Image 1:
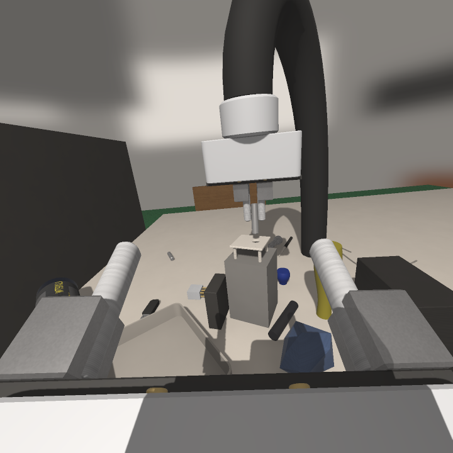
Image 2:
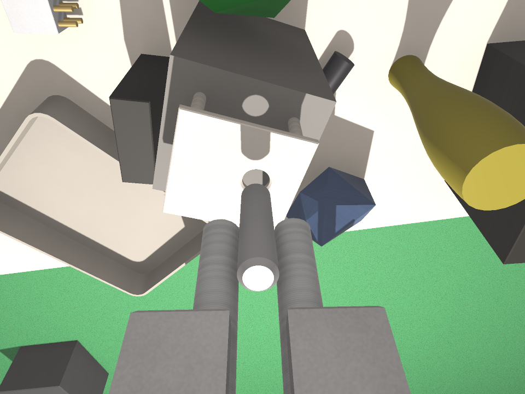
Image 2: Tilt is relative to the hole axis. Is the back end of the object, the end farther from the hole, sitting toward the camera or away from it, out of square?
Toward the camera
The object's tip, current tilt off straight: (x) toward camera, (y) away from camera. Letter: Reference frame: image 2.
y
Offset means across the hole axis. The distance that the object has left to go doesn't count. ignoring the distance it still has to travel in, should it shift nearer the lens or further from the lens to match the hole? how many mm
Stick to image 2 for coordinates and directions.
further from the lens, 2.1 mm
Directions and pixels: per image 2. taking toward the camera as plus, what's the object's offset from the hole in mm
+2.1 mm
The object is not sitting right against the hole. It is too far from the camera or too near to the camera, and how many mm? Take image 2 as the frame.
Too near to the camera, by 2.1 mm.
